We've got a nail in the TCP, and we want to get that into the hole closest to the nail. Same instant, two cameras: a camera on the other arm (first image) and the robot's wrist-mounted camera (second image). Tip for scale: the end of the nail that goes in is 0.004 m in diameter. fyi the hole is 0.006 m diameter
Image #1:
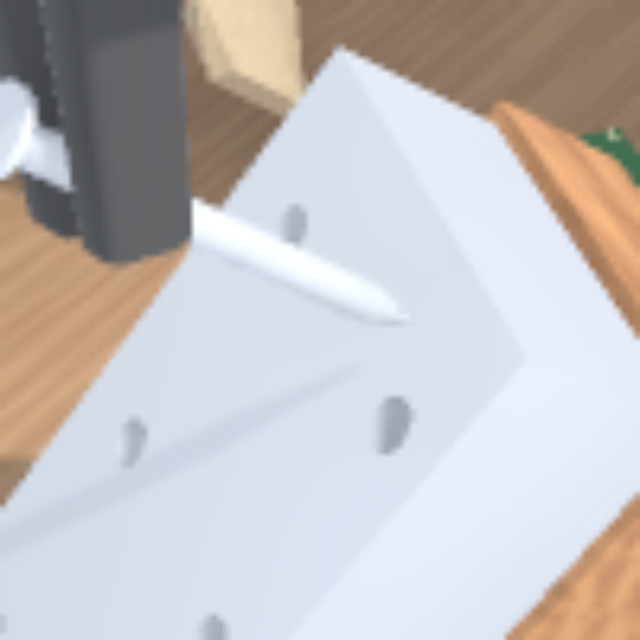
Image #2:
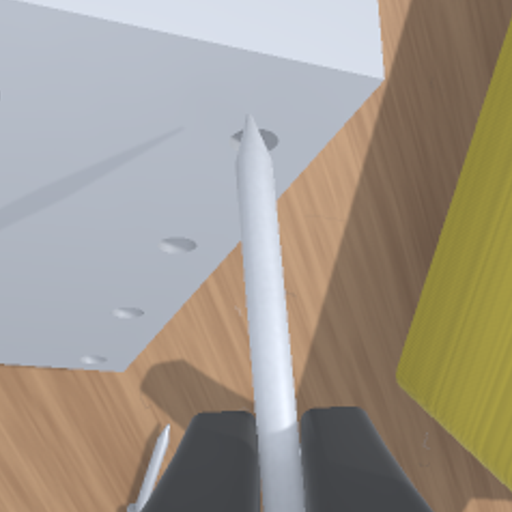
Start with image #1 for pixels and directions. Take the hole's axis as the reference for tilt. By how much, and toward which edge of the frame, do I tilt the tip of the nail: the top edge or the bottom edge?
2° toward the top edge
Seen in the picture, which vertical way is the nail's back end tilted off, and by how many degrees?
Up, 2°
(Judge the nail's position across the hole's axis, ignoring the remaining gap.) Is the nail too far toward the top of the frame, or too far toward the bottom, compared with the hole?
Too far toward the top
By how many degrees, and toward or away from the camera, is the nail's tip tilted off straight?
3 degrees, away from the camera.
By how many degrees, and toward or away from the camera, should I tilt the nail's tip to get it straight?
3 degrees, toward the camera.
